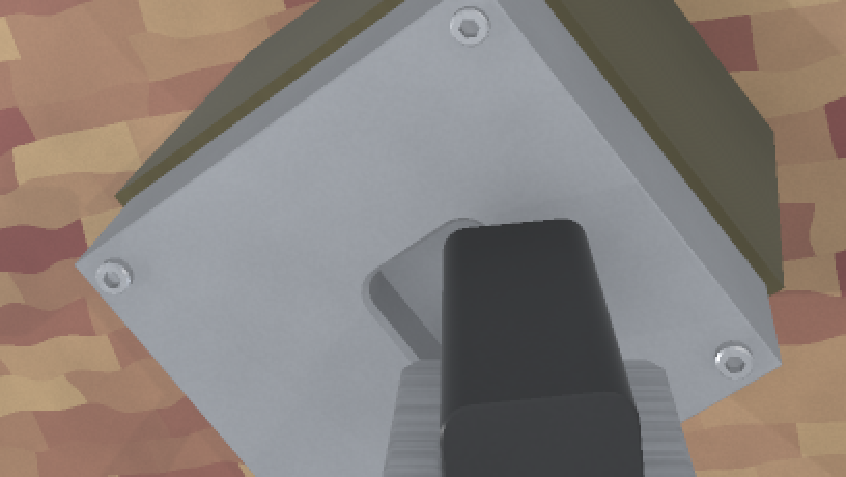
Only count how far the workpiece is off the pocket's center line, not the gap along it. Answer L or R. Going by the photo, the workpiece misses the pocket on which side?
R

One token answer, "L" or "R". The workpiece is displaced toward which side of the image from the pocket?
R

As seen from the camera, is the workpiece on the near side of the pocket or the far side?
near

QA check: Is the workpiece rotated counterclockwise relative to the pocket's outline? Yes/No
No

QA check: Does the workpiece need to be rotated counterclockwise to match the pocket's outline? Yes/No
Yes

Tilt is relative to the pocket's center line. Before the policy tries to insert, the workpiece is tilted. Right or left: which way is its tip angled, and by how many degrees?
Left, 7.1 degrees

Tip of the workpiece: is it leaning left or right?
Left.

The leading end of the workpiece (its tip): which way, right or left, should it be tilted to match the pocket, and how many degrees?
Right, 7.1°

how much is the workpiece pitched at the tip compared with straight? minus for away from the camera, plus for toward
-8.8°

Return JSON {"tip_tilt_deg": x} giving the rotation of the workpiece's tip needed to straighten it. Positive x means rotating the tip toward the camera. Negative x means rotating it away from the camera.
{"tip_tilt_deg": 8.8}

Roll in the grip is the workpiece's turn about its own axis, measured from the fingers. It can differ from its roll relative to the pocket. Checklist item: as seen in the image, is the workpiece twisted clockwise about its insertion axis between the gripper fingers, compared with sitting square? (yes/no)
No

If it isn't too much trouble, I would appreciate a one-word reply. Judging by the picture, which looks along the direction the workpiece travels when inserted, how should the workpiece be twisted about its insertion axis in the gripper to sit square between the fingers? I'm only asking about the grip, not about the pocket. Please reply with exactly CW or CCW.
CW

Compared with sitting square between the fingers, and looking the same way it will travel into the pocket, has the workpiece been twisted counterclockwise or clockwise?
counterclockwise
